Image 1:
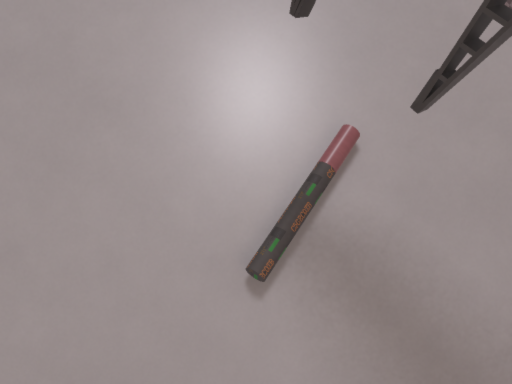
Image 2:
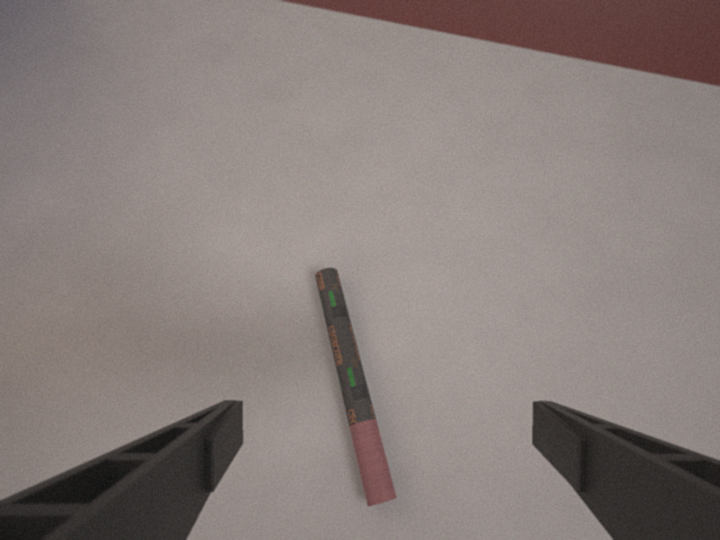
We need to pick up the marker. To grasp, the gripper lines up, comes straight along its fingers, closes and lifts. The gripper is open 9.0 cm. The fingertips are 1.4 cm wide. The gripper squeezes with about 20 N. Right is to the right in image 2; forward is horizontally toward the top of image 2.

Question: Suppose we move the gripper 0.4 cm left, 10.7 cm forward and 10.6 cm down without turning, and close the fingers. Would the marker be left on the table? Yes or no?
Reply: No

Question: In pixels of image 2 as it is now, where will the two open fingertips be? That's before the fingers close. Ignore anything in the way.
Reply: [300, 275] and [432, 276]

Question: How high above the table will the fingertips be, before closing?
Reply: 1.1 cm

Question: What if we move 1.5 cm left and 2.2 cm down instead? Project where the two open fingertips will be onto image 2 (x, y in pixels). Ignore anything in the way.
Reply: [218, 429] and [466, 430]

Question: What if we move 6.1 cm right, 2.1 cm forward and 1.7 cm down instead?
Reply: [425, 368] and [663, 369]

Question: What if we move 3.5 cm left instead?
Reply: [131, 421] and [421, 422]

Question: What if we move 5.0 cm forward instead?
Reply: [262, 278] and [503, 279]

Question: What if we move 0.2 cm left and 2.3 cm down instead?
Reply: [253, 430] and [501, 430]

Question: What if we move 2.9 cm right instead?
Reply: [336, 422] and [623, 422]

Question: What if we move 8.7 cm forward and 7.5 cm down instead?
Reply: [297, 280] and [450, 280]

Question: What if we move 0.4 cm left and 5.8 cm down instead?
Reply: [266, 439] and [469, 439]
